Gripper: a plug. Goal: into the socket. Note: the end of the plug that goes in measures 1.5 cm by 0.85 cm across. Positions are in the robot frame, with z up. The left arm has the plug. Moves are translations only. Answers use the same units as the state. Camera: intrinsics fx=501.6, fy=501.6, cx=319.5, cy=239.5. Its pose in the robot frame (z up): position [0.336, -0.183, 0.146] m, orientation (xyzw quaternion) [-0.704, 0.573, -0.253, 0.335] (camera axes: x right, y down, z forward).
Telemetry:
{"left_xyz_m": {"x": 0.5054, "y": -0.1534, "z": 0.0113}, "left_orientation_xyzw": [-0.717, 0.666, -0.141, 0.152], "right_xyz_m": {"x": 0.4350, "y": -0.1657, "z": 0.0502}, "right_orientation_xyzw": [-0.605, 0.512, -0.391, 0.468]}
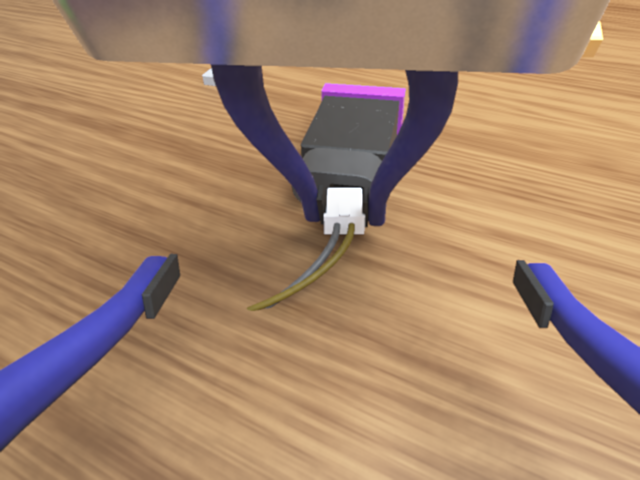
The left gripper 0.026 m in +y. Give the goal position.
{"x": 0.5054, "y": -0.1274, "z": 0.0113}
